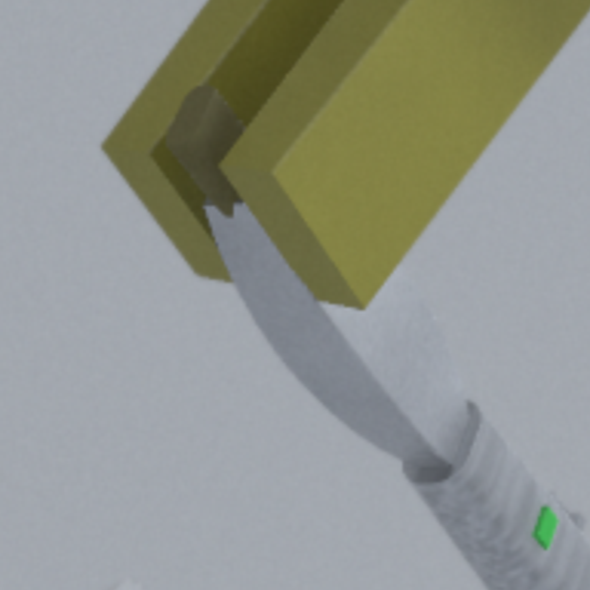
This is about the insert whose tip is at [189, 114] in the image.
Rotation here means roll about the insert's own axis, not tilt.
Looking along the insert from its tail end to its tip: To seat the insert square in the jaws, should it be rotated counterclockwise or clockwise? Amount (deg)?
Counterclockwise, 13°

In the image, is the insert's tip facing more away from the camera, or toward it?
Toward
